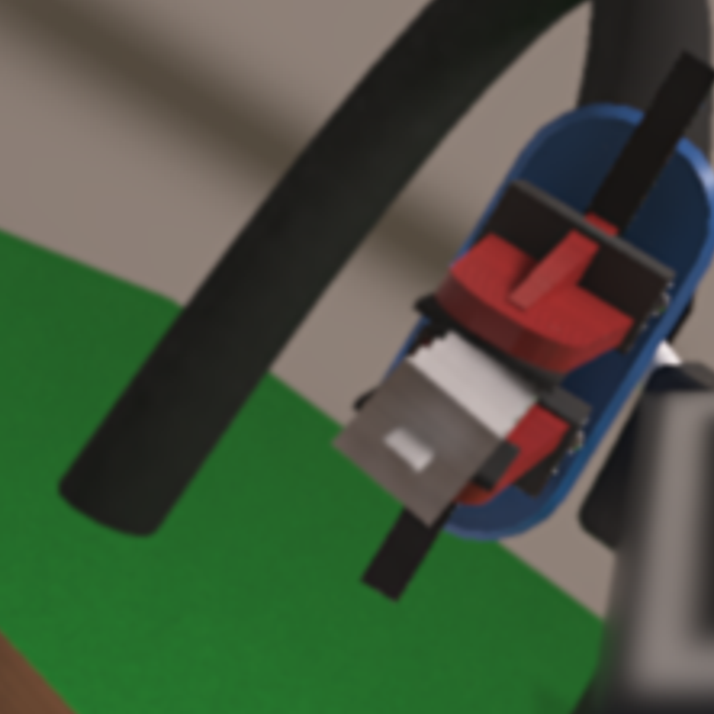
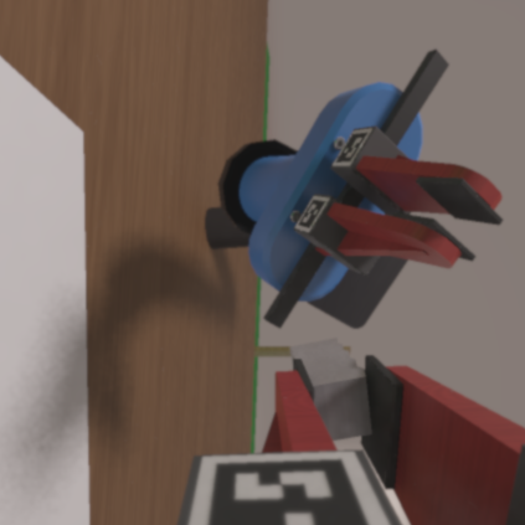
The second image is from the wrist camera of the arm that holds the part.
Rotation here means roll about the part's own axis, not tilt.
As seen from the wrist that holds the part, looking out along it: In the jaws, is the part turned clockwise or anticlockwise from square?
Anticlockwise
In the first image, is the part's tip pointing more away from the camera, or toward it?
Toward
